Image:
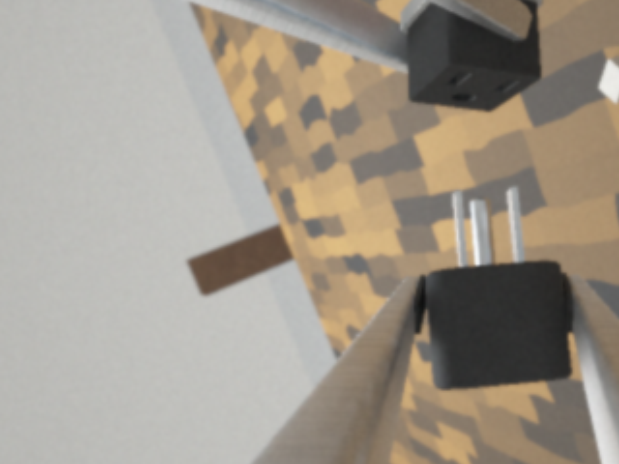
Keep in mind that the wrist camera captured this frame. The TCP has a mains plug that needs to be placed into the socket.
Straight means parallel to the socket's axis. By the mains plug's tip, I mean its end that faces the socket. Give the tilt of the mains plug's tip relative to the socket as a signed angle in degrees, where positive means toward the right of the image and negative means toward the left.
-3°

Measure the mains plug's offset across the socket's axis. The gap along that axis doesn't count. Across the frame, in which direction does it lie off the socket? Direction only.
right

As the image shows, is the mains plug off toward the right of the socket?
Yes

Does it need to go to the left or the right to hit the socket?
left
